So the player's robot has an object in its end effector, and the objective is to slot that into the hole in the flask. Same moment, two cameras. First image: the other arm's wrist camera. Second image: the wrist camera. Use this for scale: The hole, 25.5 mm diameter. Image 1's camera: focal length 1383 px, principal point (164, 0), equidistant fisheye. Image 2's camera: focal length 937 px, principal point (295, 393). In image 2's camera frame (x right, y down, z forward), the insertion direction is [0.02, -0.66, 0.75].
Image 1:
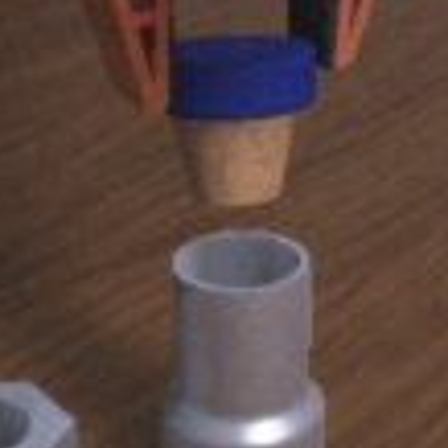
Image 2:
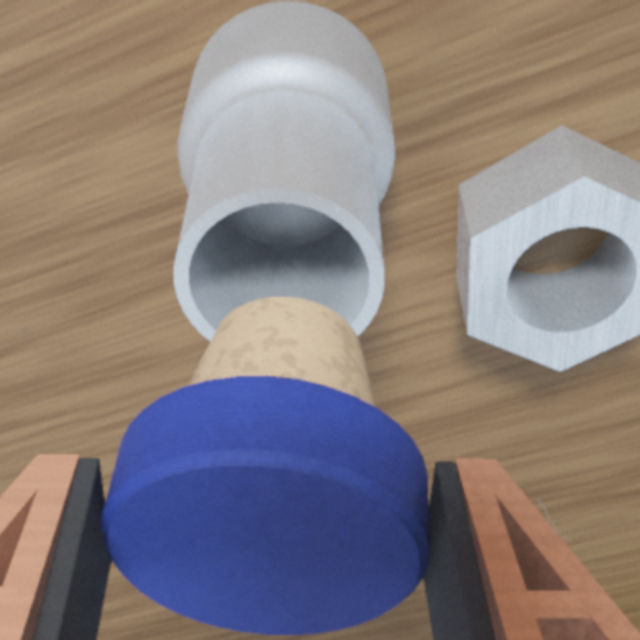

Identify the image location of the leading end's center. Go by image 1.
(235, 192)
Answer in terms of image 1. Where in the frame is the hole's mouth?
(241, 260)
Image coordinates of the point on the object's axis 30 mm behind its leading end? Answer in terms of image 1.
(231, 51)
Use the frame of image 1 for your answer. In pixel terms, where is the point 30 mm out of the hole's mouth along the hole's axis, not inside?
(238, 130)
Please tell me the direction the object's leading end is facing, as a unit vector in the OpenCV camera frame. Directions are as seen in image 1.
[0.04, 0.99, 0.14]
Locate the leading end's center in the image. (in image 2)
(287, 352)
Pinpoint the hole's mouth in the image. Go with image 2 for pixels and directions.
(278, 282)
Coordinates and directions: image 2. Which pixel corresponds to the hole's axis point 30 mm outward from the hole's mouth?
(270, 429)
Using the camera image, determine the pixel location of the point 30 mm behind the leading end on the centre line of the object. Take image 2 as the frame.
(263, 555)
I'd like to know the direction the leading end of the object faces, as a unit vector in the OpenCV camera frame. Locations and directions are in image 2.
[0.08, -0.74, 0.66]
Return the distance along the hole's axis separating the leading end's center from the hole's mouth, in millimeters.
16.9 mm
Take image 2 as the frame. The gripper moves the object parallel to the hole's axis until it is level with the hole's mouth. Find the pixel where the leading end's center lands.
(290, 276)
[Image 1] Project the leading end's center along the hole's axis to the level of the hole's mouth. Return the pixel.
(237, 264)
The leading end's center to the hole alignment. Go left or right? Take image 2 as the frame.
left
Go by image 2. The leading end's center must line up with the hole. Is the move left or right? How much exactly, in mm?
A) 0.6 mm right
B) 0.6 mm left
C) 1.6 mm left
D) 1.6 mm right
C
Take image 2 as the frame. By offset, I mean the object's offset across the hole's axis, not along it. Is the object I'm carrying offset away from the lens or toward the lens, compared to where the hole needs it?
It's offset toward the lens.
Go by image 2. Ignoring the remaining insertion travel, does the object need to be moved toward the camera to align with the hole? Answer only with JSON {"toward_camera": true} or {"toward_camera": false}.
{"toward_camera": false}
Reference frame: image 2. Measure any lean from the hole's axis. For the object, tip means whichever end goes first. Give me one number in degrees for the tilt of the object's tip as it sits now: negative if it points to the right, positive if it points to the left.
-3°
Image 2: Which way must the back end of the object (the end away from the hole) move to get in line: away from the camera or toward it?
Toward it
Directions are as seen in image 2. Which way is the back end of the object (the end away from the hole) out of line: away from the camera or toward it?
Away from the camera
